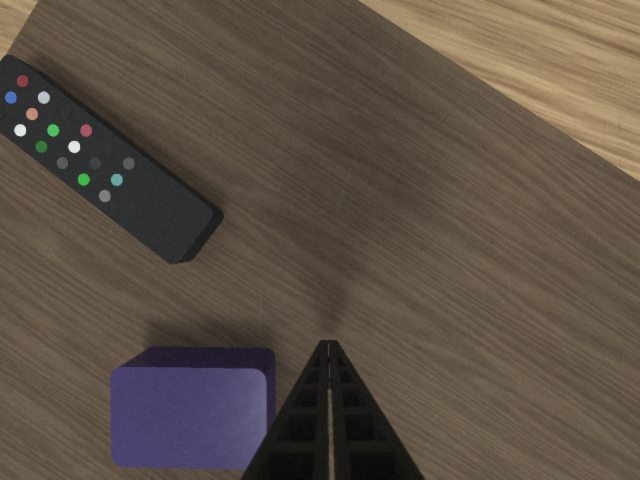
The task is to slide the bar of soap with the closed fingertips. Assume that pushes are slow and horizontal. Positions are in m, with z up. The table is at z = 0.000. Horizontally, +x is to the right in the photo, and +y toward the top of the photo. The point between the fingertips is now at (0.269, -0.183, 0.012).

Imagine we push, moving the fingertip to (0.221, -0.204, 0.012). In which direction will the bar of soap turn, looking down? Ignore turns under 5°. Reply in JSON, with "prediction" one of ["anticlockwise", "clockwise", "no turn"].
{"prediction": "no turn"}
